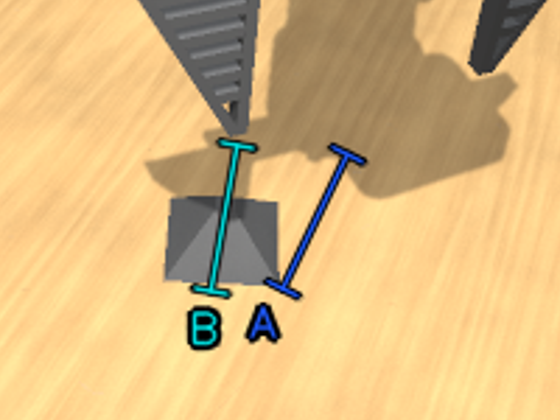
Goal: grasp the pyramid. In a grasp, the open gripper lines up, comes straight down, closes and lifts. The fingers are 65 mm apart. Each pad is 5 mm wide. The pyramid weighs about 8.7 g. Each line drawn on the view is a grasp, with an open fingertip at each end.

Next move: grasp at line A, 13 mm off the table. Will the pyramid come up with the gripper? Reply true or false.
false
